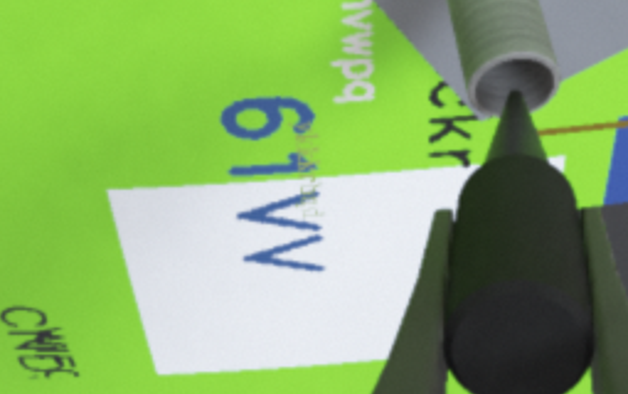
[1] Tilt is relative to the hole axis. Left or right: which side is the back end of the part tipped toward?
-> Left

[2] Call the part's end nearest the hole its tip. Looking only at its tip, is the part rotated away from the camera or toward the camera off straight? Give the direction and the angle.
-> Away from the camera, 30°
